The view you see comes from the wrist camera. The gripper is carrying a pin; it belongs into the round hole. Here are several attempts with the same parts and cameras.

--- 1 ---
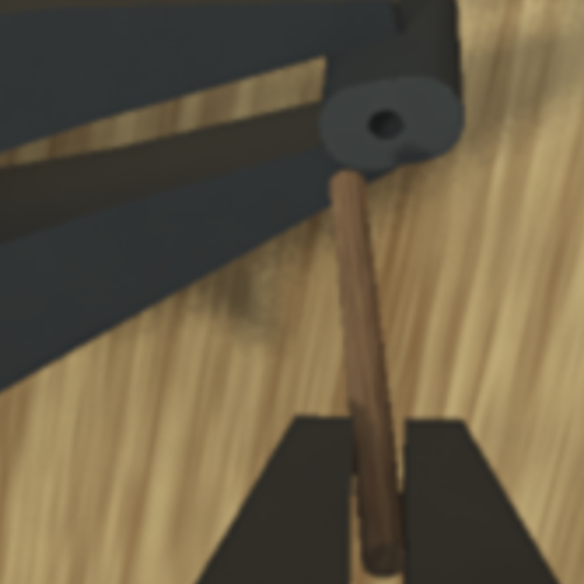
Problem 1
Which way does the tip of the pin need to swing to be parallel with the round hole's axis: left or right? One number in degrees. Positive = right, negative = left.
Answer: 5
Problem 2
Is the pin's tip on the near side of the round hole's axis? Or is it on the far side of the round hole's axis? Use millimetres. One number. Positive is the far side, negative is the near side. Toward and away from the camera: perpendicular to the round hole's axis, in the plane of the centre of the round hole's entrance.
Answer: -1
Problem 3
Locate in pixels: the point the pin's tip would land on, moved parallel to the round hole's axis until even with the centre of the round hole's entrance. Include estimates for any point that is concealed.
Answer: [352, 118]
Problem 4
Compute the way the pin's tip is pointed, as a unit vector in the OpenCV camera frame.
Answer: [-0.04, -0.45, 0.89]

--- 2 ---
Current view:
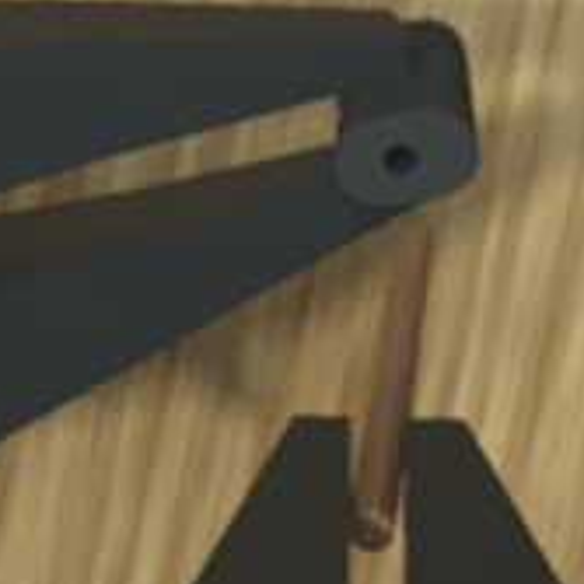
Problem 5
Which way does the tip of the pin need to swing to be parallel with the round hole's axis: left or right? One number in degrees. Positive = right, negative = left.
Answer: -5
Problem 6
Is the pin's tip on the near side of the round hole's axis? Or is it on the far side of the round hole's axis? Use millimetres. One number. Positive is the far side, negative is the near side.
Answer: 3
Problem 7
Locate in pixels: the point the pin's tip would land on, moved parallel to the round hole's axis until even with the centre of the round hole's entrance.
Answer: [414, 180]
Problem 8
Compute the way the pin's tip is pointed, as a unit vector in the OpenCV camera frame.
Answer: [0.13, -0.28, 0.95]

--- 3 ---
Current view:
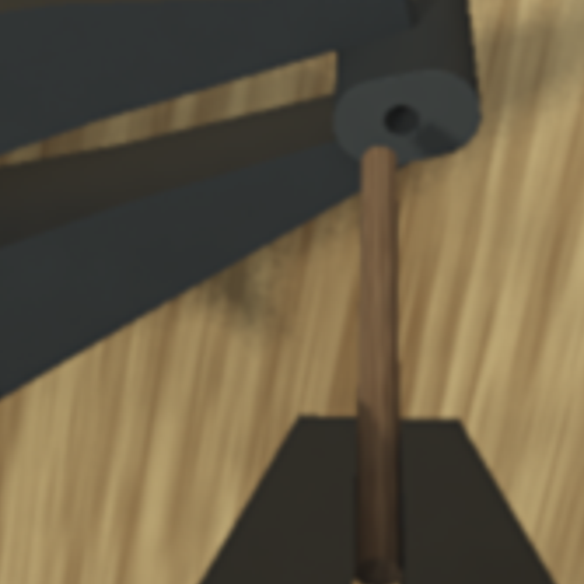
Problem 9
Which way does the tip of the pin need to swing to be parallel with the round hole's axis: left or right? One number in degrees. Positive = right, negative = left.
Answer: 0
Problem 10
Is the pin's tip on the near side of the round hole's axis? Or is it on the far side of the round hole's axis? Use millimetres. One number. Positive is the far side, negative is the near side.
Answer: -3
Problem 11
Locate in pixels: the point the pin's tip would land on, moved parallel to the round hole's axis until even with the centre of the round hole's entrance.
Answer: [379, 102]
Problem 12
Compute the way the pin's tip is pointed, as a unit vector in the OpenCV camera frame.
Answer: [0.04, -0.52, 0.85]

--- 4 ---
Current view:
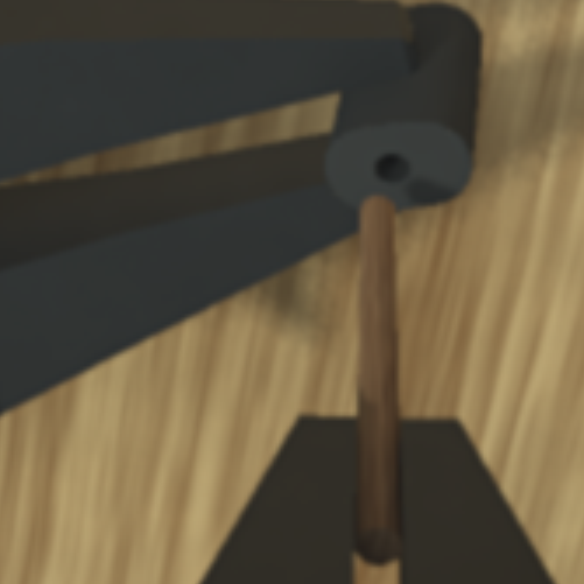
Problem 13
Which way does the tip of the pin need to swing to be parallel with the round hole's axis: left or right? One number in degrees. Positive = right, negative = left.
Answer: 5
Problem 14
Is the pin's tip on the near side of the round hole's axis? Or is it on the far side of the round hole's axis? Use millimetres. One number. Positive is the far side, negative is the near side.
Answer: 0
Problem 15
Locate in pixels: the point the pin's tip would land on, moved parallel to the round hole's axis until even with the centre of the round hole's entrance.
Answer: [385, 165]
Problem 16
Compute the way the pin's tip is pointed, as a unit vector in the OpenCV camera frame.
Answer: [0.04, -0.37, 0.93]

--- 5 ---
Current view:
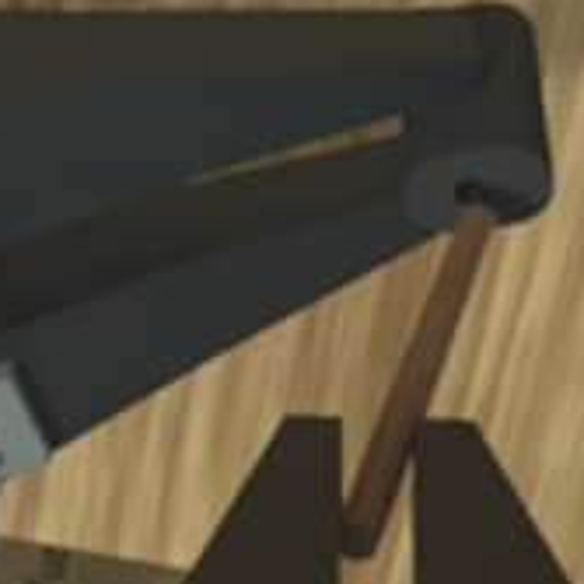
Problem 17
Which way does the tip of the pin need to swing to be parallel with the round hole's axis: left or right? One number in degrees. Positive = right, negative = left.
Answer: -12
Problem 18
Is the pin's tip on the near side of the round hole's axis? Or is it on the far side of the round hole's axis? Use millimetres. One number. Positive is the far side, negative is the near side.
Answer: -2
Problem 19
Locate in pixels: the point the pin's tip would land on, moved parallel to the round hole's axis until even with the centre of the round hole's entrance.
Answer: [475, 183]
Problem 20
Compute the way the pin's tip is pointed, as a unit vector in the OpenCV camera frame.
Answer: [0.27, -0.35, 0.90]

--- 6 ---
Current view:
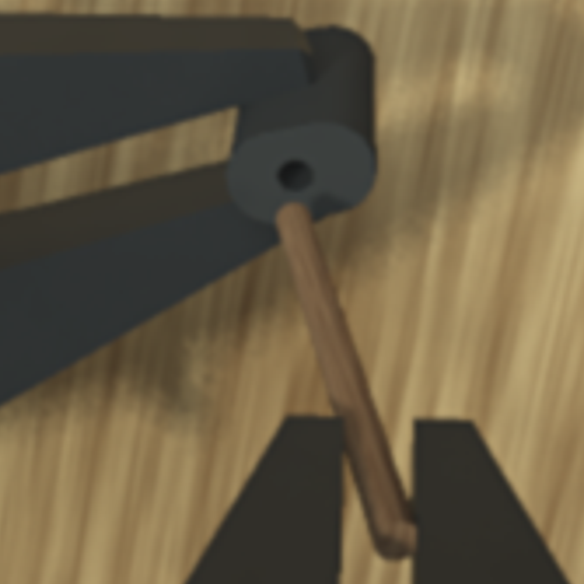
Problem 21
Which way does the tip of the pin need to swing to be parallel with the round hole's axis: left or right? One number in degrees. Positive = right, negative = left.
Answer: 11
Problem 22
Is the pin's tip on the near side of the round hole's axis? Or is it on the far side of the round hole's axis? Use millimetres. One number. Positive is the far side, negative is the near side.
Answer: 2
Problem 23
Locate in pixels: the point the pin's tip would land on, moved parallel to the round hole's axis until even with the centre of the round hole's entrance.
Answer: [296, 188]
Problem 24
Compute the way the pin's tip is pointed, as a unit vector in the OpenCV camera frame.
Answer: [-0.16, -0.35, 0.92]

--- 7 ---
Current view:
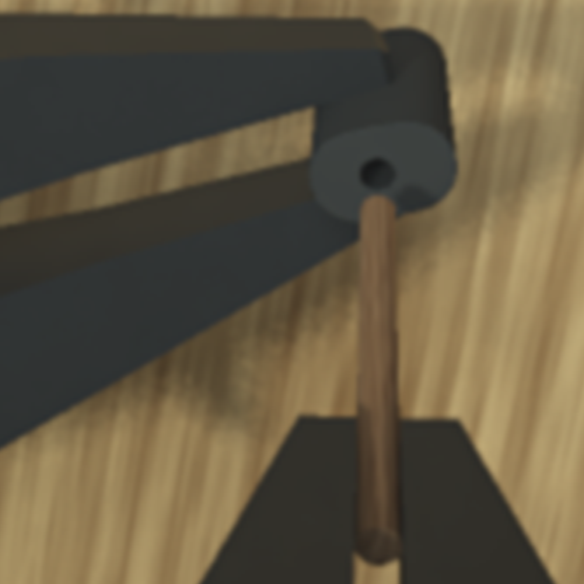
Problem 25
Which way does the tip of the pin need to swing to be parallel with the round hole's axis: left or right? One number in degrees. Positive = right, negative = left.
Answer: 0
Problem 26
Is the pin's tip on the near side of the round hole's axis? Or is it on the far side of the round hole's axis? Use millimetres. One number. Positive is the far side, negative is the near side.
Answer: 0
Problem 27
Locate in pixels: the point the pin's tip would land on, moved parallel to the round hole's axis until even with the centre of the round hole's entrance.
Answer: [377, 174]
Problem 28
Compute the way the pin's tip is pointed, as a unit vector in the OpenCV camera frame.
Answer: [0.04, -0.37, 0.93]

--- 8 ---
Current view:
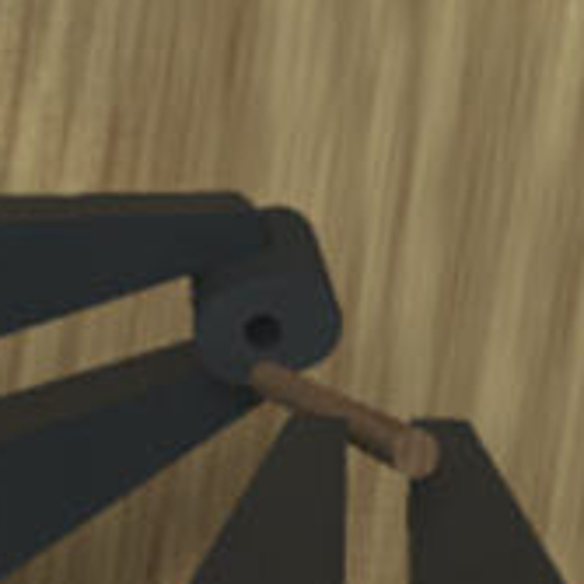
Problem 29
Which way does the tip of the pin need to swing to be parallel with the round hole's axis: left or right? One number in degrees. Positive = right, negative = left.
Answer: 11
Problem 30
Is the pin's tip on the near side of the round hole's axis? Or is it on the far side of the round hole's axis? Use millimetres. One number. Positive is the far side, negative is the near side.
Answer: 4
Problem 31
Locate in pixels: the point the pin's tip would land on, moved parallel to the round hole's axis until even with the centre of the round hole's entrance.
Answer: [264, 364]
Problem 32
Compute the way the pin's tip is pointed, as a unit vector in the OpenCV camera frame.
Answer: [-0.24, 0.11, 0.96]
